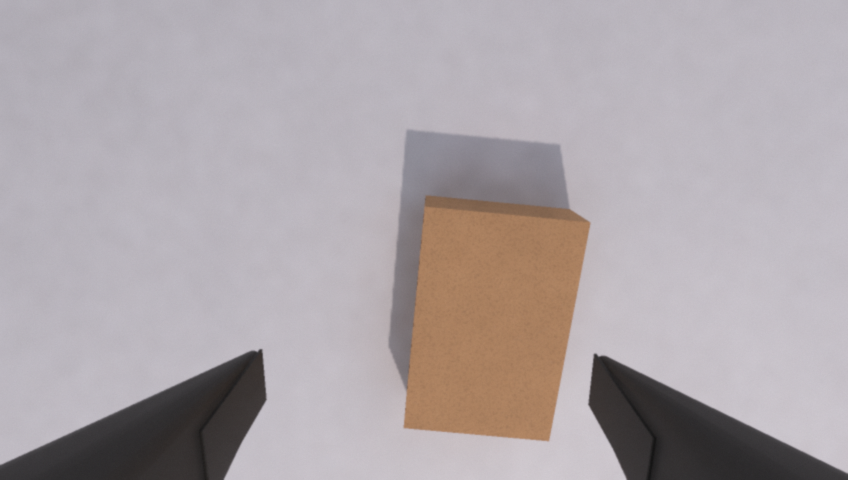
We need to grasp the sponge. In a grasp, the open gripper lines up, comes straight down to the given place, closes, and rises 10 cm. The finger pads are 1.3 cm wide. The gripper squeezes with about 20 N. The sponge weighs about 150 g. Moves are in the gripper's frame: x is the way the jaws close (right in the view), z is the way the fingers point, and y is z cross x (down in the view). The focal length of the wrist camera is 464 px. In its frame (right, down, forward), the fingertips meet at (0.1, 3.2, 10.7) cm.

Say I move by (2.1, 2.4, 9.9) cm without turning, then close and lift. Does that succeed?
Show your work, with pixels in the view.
Open fingertips: (390, 304) and (557, 307)
Their height above the table: 1.4 cm
Way in: a finger hits the sponge at (565, 334).
Answer: No

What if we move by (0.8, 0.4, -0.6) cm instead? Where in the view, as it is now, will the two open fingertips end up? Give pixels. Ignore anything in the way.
(294, 408) and (637, 414)

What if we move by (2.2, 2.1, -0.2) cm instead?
(362, 460) and (678, 465)

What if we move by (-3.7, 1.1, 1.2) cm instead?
(142, 385) and (428, 389)

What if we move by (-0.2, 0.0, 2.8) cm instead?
(292, 322) and (551, 325)

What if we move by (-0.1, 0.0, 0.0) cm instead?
(260, 374) and (586, 379)

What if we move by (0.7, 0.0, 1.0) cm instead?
(305, 353) and (603, 357)

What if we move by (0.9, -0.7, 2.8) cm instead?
(327, 303) and (591, 306)

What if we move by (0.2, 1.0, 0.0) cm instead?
(277, 413) and (596, 418)
